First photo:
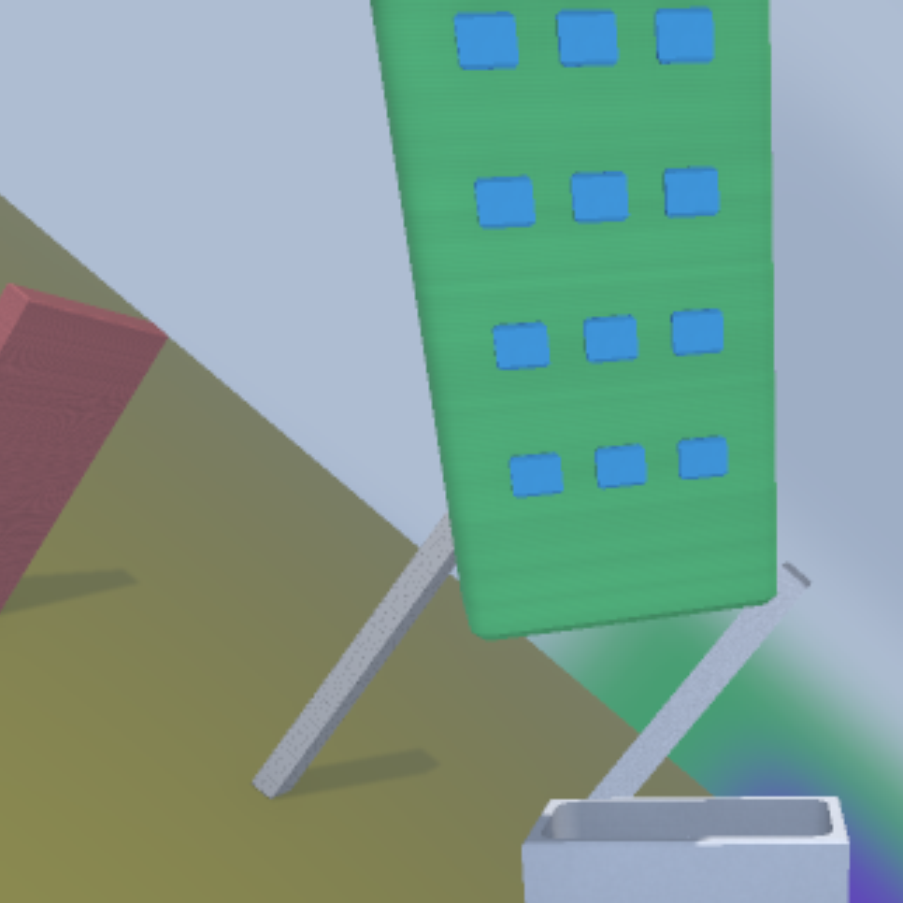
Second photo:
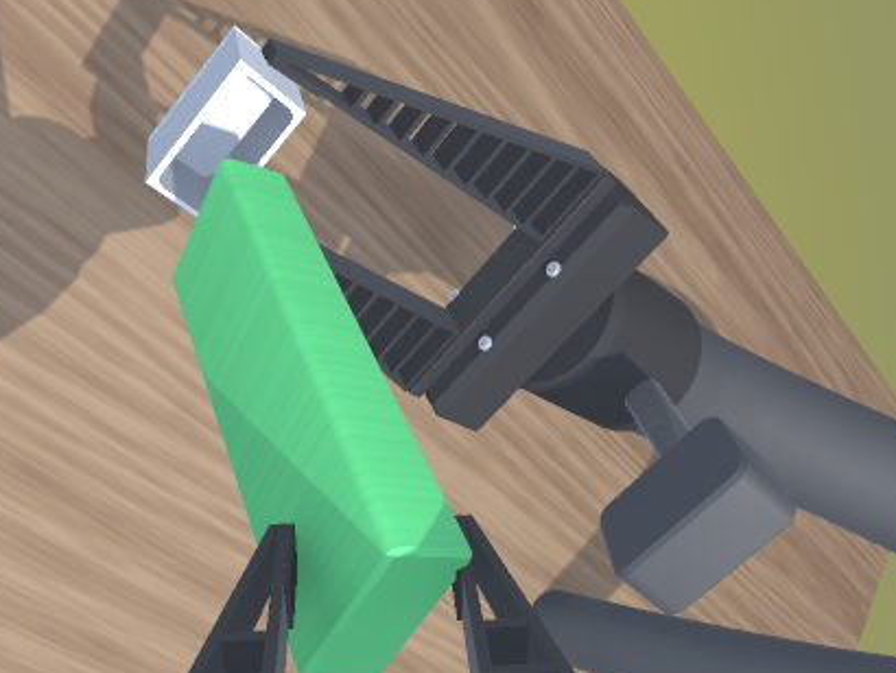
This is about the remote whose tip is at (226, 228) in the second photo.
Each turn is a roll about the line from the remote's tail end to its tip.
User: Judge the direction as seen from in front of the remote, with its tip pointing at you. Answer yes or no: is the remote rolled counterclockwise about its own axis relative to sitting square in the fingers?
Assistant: Yes
